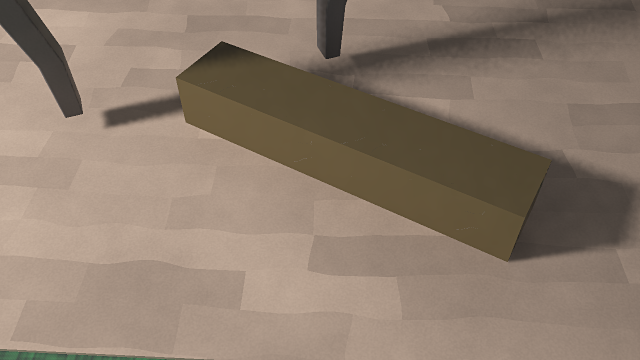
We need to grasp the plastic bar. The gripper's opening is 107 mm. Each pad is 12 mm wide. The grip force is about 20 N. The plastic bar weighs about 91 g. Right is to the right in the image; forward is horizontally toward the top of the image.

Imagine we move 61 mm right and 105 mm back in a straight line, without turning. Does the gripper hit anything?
Yes.
